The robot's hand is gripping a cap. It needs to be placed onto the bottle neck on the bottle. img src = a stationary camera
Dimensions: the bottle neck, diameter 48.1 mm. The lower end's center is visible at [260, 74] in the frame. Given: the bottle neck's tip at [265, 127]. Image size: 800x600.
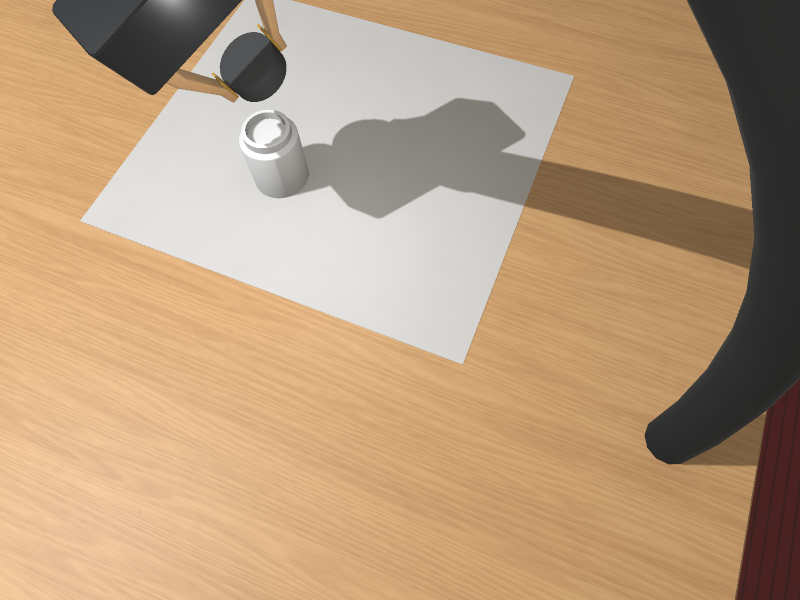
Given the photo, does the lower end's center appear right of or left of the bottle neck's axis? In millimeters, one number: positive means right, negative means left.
11
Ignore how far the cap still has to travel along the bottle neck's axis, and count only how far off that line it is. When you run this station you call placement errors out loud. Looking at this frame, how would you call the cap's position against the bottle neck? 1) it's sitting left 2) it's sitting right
2
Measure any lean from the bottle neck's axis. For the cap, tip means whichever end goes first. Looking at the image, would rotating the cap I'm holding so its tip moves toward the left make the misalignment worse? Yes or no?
No
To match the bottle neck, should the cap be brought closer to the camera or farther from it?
Closer
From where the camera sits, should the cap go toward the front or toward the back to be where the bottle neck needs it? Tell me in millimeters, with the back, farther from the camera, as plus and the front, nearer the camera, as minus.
-15 mm
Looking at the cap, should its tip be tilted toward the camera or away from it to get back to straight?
toward
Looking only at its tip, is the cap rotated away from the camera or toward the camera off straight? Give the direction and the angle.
Away from the camera, 7°
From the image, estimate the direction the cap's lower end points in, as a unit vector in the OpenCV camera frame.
[0.33, 0.19, 0.93]
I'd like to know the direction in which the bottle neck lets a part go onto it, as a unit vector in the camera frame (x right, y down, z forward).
[0.03, 0.43, 0.90]
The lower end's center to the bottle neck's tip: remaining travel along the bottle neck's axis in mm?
50 mm
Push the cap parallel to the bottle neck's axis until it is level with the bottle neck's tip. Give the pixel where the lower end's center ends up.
[272, 113]
